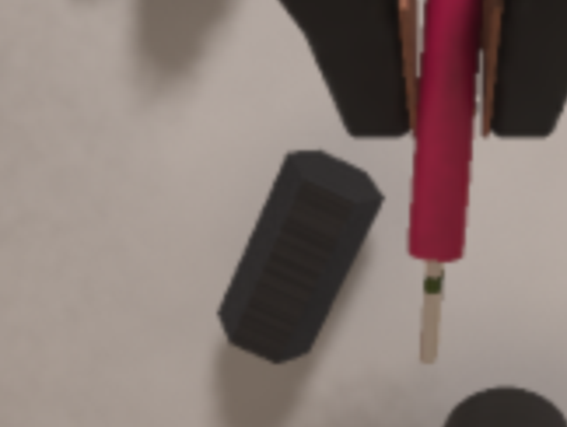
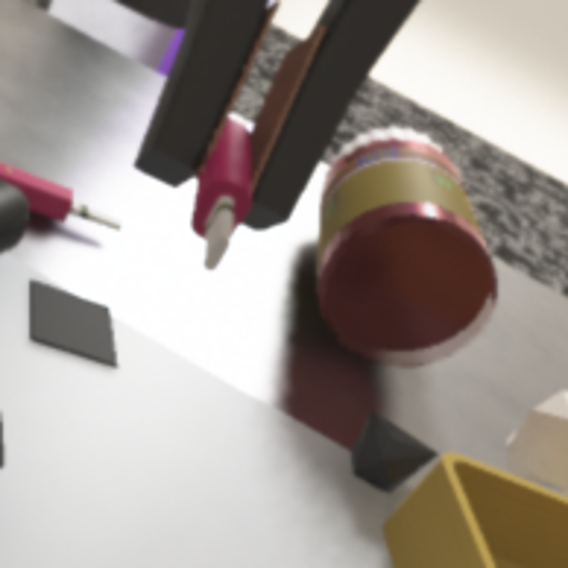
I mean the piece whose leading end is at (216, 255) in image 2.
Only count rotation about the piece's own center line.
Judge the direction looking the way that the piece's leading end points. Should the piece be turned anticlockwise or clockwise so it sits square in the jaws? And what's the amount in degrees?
anticlockwise, 4°
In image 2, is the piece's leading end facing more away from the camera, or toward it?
toward
